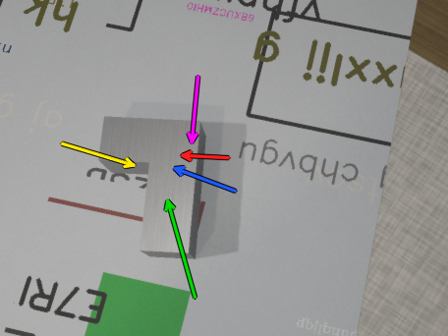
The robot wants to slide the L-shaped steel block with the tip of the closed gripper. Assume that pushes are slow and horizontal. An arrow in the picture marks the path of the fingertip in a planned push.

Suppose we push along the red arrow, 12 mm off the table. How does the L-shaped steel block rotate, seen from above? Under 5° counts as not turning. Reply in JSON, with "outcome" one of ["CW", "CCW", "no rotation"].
{"outcome": "CCW"}

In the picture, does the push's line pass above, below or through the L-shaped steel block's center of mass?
Above it

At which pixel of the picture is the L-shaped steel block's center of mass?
(163, 177)
